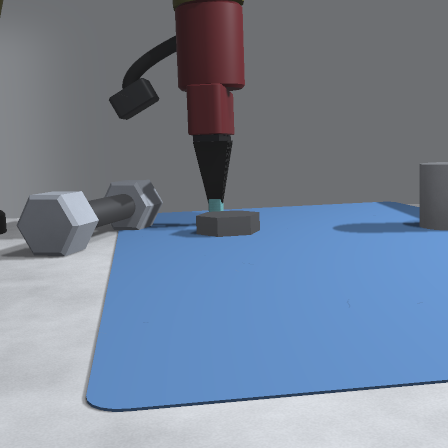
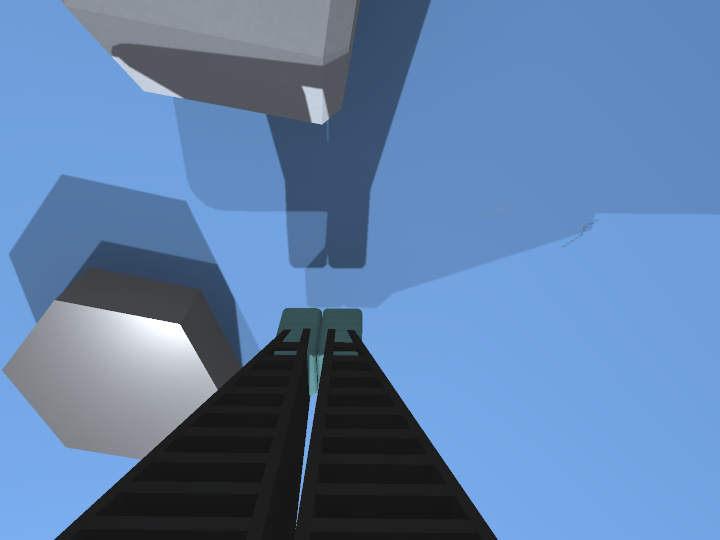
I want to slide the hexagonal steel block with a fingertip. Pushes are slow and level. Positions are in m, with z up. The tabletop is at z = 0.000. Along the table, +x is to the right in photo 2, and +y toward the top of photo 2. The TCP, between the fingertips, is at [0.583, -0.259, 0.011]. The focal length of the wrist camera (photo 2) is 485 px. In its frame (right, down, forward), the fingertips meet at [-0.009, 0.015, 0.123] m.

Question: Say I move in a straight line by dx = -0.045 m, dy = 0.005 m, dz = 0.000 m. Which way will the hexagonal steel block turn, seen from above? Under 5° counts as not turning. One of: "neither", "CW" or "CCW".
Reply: CCW

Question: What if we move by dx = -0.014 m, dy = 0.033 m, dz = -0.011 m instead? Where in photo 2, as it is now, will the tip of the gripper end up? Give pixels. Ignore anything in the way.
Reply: [262, 188]

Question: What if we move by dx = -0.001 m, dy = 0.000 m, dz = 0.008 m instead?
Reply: [317, 347]
